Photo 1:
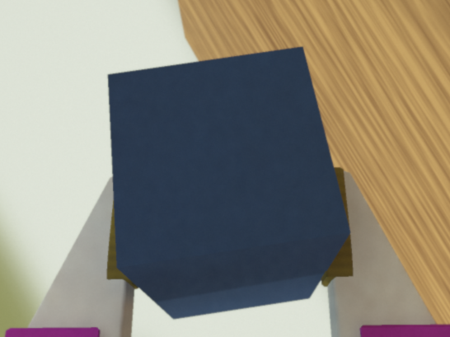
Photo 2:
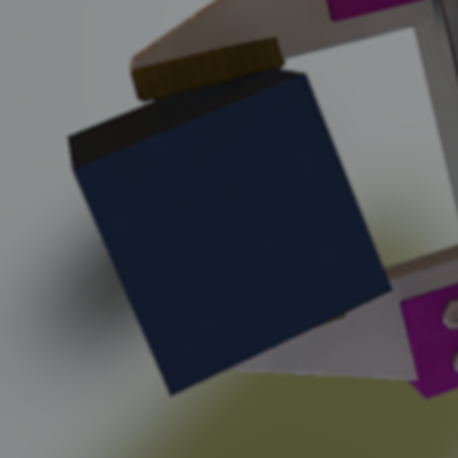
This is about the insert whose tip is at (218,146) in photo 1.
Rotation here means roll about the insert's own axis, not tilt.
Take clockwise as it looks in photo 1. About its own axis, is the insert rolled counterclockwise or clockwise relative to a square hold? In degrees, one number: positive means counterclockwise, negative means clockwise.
8

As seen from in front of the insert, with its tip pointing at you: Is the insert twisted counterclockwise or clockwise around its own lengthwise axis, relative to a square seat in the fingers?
counterclockwise

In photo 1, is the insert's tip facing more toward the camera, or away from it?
toward

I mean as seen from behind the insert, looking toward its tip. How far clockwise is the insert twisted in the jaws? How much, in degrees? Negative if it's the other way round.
8

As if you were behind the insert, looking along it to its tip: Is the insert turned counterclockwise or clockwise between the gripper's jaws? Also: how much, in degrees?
8° clockwise
